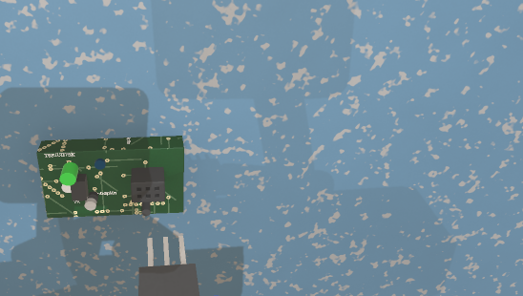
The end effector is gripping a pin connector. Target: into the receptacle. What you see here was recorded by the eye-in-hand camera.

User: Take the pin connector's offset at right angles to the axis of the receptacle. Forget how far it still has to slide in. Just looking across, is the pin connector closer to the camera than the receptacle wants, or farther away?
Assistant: closer
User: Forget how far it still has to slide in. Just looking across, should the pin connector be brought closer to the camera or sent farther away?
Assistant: farther away
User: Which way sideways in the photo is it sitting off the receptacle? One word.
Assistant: right
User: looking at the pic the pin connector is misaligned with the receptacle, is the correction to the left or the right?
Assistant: to the left
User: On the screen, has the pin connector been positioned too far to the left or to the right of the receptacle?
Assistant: It has been positioned too far to the right.
